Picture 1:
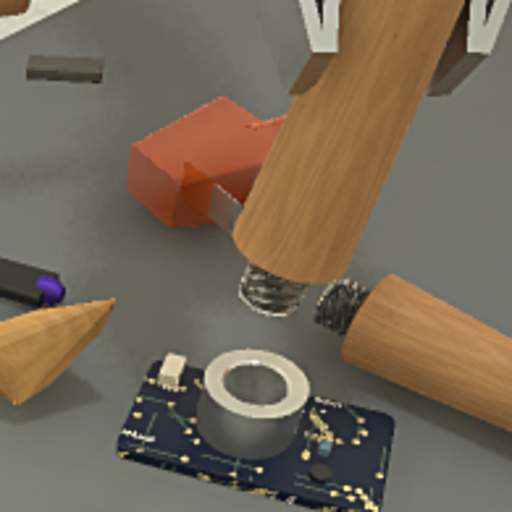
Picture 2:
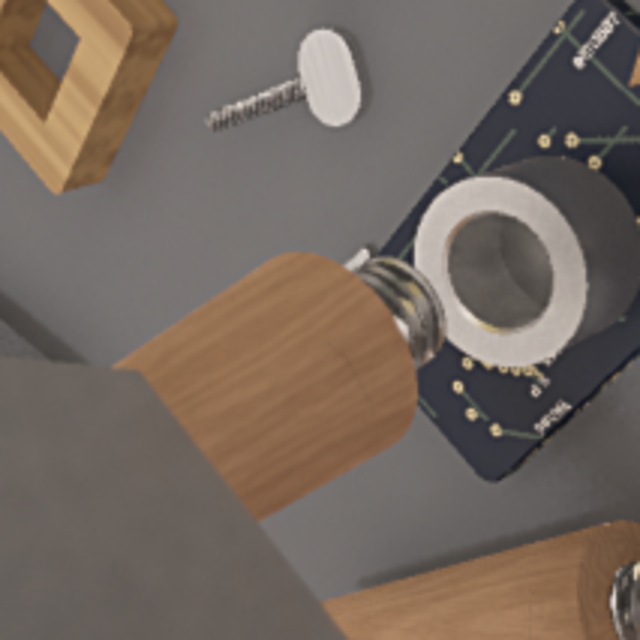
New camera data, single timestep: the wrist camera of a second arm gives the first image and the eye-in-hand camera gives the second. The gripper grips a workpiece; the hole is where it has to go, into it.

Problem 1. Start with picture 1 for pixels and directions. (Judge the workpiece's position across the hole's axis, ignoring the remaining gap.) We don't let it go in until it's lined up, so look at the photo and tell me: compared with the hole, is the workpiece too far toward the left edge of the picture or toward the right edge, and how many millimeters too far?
Toward the left edge, 2.9 mm
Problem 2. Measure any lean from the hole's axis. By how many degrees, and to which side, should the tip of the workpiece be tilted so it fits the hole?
9° to the right
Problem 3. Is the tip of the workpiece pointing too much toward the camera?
Yes
